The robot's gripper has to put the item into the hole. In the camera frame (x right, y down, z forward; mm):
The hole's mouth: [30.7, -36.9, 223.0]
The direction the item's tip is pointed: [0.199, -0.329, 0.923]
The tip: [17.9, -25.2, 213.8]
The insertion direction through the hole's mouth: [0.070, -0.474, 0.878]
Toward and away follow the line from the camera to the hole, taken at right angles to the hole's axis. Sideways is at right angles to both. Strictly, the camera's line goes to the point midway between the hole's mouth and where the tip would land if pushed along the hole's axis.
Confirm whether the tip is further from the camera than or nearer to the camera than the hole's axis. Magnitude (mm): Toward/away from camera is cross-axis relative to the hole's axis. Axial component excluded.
4 mm further
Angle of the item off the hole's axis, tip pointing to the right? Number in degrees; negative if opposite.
6
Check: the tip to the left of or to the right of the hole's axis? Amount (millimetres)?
12 mm left
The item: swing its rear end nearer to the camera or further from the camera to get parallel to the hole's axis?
Further
